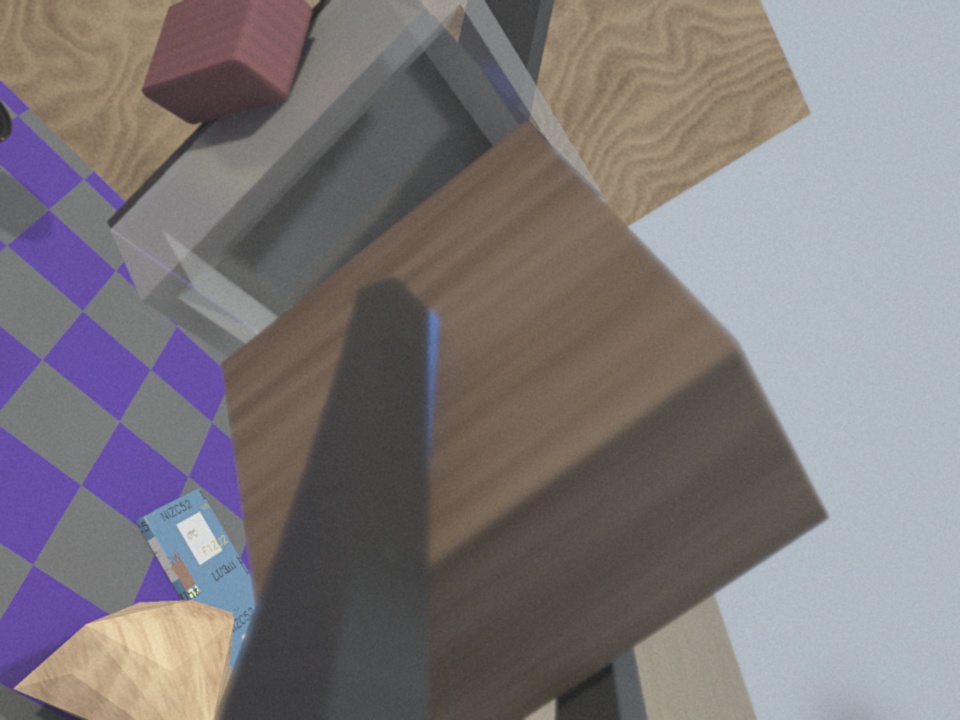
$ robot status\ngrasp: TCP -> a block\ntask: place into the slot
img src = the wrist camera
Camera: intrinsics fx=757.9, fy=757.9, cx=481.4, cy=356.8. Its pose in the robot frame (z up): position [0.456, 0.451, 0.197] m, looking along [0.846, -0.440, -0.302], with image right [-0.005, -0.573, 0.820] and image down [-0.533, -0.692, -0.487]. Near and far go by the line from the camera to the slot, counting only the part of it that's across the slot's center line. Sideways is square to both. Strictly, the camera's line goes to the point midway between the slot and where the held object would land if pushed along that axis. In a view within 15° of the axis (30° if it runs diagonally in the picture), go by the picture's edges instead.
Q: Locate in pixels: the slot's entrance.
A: (408, 243)

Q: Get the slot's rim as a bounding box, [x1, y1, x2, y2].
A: [198, 25, 574, 414]

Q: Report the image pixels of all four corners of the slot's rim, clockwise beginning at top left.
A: (457, 25), (574, 202), (369, 414), (198, 294)

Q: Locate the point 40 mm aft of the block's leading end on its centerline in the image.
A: (559, 546)

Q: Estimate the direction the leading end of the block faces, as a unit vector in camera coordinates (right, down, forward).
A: [-0.33, -0.61, 0.72]

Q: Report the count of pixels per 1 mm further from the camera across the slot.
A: 5.2

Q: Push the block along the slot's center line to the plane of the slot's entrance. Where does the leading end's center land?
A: (391, 271)

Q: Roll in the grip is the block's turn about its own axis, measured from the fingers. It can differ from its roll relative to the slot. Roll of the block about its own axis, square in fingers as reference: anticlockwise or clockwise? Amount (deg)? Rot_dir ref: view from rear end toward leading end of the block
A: anticlockwise, 0.3°

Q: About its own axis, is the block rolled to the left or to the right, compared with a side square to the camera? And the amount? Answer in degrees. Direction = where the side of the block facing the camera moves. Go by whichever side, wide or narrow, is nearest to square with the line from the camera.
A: left, 13.4°

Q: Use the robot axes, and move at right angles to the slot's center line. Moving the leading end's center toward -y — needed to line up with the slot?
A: no

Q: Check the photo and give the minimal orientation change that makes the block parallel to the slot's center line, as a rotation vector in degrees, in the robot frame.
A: [-3, 11, 3]

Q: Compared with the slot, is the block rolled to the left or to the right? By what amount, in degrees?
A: right, 1.0°

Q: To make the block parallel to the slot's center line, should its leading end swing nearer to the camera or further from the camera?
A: nearer

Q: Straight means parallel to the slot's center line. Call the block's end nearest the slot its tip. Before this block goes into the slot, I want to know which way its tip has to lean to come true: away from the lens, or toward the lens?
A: Toward the lens

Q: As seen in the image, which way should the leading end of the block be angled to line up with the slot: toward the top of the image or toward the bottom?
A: bottom

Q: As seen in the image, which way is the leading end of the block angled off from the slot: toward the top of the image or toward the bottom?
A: top

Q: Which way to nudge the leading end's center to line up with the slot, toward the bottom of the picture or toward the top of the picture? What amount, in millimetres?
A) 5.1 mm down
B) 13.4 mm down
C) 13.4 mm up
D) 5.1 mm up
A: D

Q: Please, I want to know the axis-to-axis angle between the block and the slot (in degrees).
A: 12.1°
